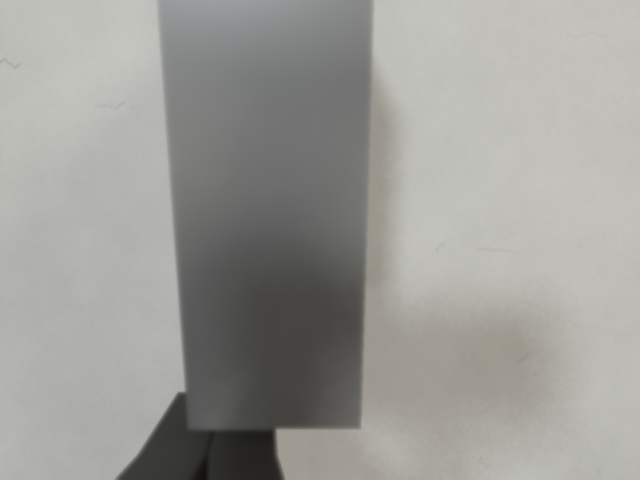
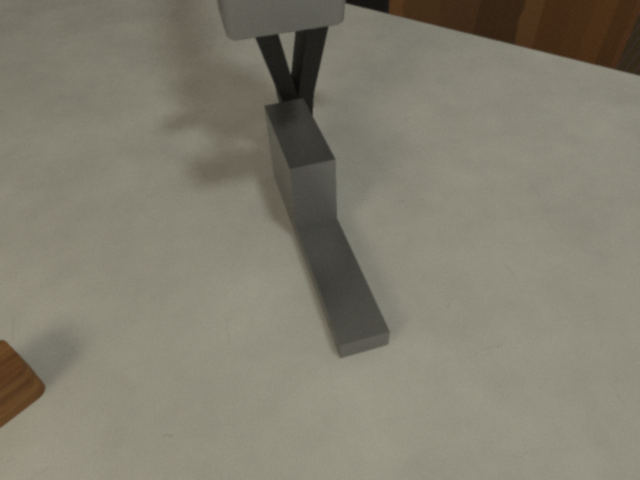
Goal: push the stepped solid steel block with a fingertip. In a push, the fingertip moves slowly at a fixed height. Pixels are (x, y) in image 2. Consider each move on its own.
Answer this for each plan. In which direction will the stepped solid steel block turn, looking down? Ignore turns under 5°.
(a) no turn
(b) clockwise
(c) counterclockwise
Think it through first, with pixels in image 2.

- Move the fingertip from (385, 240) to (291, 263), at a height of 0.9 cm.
Center of mass: (307, 190)
Looking along the push, its line passes 4.5 cm left of the center of mass.
Pushing on the left turns it clockwise.
Answer: b

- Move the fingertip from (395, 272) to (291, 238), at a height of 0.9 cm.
Center of mass: (307, 190)
Looking along the push, its line passes 3.0 cm left of the center of mass.
Pushing on the left turns it clockwise.
Answer: b

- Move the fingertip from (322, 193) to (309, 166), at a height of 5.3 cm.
Center of mass: (307, 190)
The line of the push goes through the center of mass.
That leaves almost no lever to turn it.
Answer: a

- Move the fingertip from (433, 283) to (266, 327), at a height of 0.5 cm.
Center of mass: (307, 190)
Looking along the push, its line passes 8.3 cm left of the center of mass.
Pushing on the left turns it clockwise.
Answer: b
